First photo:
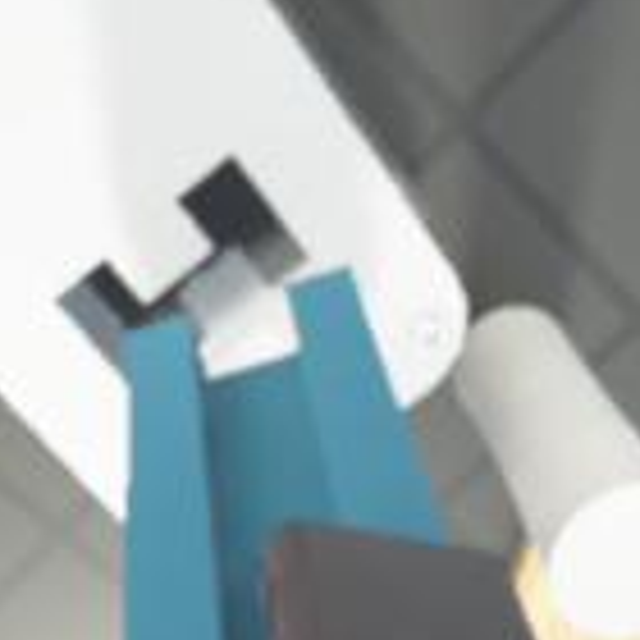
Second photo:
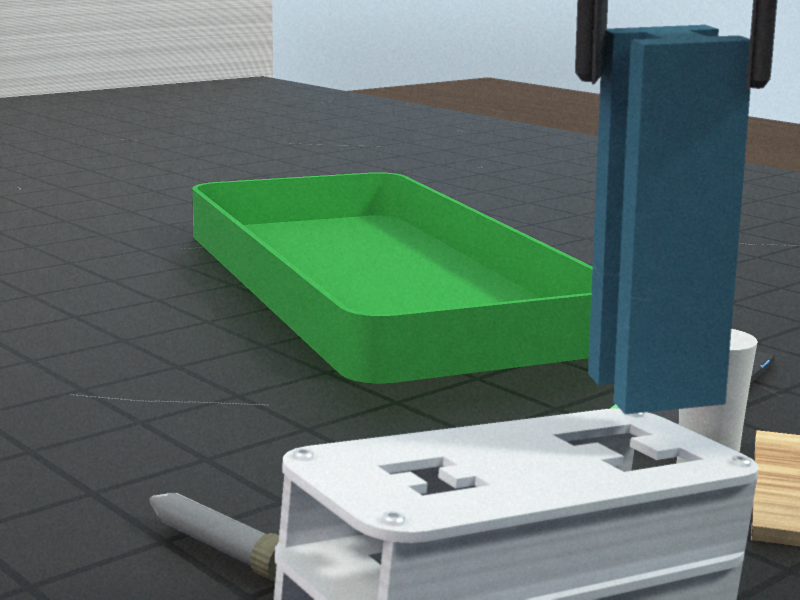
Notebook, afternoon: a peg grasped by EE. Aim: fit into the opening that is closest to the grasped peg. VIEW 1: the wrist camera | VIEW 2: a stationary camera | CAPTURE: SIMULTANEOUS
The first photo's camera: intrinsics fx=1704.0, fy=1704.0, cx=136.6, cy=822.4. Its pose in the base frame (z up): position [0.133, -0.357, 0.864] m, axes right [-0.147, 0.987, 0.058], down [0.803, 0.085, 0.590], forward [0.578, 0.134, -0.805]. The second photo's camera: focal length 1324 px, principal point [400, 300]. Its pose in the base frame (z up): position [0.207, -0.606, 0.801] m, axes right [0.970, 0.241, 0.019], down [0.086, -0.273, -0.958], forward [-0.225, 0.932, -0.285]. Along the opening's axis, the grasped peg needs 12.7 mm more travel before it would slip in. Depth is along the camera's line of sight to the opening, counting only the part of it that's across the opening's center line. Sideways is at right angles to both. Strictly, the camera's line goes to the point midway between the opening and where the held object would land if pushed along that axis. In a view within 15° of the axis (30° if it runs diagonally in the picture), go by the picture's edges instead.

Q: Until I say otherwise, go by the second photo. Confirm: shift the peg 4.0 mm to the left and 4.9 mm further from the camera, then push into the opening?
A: Not yet. That move goes the wrong way. Swing the peg's tail end 5 degrees to the right and 7 degrees further from the camera, pivoting on its leading end. Turn it 21 degrees anticlockwise, as seen from its tail end. Move the peg 4.0 mm to the left and 4.9 mm nearer to the camera. Then push it straight in.

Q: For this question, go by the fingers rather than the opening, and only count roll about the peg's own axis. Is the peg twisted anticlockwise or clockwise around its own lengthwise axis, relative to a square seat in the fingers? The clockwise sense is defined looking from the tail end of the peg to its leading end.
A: anticlockwise

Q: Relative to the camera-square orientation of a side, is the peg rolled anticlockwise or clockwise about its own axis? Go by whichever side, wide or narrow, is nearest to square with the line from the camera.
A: anticlockwise
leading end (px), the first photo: [266, 405]
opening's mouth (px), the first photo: [207, 311]
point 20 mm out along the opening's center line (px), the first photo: [237, 398]
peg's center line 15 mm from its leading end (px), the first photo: [277, 464]
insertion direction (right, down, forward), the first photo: [-0.12, -0.65, 0.75]
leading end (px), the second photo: [654, 388]
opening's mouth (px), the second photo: [627, 446]
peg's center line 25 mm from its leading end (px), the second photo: [661, 281]
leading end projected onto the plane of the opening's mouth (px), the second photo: [646, 442]
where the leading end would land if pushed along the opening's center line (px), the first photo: [245, 351]
